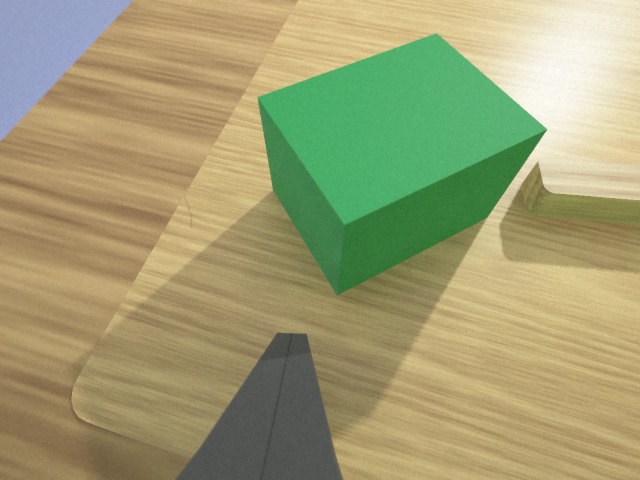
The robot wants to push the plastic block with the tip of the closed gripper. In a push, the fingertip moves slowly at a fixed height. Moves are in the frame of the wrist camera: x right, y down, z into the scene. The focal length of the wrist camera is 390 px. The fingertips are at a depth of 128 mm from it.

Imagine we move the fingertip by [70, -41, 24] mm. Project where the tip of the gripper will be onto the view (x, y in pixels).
[475, 221]

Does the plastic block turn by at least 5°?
No.
